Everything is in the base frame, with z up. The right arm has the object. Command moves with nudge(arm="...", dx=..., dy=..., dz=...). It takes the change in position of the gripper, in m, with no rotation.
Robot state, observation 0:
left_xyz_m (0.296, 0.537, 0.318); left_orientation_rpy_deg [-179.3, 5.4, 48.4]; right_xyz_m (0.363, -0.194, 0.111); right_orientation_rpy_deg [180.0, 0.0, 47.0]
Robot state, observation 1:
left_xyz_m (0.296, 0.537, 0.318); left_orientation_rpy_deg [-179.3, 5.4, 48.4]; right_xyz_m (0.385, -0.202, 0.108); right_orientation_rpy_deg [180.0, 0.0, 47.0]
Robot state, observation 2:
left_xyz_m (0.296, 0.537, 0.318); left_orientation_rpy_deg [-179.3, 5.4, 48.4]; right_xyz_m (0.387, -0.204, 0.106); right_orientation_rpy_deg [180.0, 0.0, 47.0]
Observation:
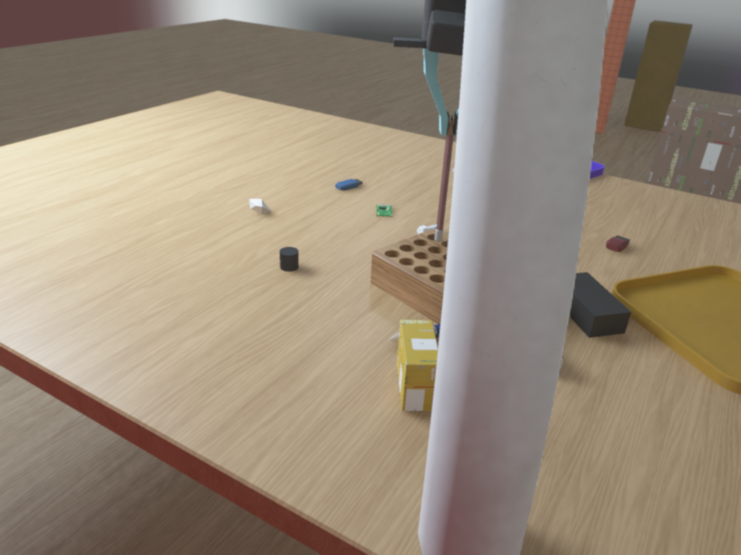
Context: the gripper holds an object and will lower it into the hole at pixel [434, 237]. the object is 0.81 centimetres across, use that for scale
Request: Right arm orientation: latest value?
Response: [180.0, 0.0, 47.0]
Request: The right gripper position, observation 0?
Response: (0.363, -0.194, 0.111)
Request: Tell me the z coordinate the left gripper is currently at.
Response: 0.318
